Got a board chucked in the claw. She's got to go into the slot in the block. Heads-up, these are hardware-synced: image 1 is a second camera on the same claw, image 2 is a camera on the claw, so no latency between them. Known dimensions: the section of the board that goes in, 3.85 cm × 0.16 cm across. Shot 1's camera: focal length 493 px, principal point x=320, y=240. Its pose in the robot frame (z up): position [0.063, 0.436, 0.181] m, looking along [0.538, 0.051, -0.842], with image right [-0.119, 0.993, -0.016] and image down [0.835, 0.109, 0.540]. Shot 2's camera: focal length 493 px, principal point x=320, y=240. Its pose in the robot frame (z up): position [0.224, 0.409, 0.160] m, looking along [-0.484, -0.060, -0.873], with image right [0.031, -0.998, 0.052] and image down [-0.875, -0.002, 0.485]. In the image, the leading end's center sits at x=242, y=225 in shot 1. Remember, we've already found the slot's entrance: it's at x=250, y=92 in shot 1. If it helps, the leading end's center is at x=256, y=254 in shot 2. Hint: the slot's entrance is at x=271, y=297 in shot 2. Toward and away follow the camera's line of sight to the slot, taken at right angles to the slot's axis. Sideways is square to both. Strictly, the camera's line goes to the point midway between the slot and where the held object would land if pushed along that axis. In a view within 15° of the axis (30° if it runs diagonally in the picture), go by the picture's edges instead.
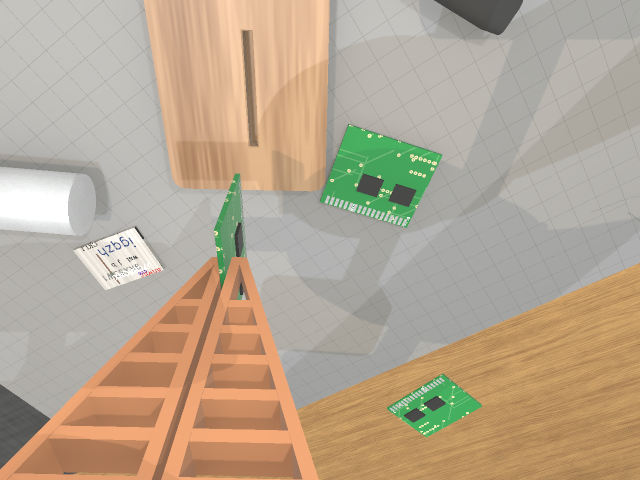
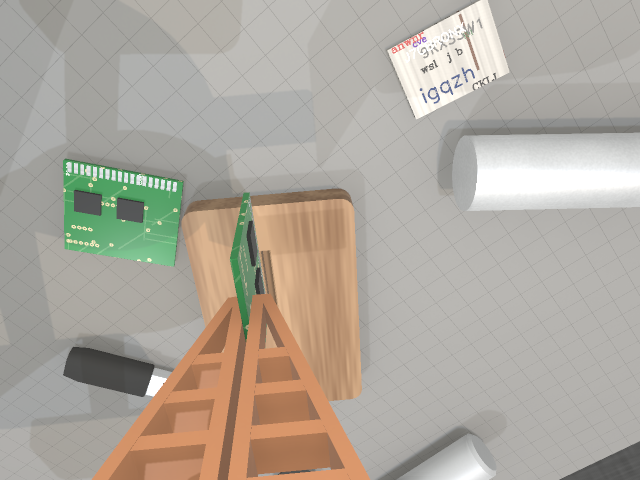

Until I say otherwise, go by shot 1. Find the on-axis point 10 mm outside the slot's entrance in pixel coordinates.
x=246, y=101

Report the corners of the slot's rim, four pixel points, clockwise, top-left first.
x=242, y=31, x=251, y=31, x=257, y=146, x=249, y=146

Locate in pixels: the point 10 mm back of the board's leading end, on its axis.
x=237, y=241

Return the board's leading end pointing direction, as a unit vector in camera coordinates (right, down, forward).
[0.02, -0.54, 0.84]

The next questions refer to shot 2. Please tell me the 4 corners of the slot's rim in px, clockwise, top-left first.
x=260, y=251, x=269, y=251, x=281, y=338, x=274, y=339

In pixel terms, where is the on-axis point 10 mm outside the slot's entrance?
x=270, y=314

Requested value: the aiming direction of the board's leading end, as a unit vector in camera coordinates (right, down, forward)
[-0.05, -0.48, 0.87]

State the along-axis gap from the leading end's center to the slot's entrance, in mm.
29.3

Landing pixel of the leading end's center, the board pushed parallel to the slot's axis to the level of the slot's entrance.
x=261, y=209

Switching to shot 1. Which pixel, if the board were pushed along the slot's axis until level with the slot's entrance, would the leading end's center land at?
x=253, y=186

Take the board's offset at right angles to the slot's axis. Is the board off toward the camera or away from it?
away

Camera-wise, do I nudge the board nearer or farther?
nearer

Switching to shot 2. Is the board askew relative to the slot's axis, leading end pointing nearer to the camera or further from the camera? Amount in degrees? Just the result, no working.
0°

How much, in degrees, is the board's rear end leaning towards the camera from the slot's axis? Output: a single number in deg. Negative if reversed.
0

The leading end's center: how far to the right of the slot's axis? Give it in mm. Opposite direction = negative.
-6.0
